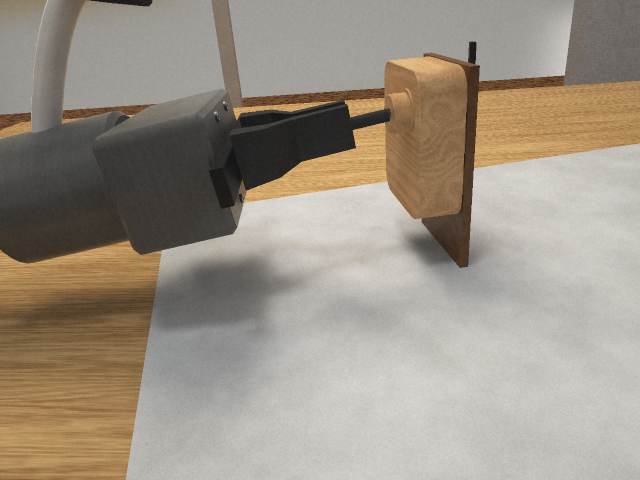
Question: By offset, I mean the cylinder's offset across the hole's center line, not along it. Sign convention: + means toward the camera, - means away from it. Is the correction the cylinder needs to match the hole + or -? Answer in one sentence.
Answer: The correction is -.
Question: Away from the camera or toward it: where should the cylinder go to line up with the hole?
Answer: Away from it
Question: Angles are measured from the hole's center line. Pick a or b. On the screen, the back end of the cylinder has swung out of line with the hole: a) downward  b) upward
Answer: a
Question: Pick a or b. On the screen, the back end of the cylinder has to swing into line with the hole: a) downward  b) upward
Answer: b
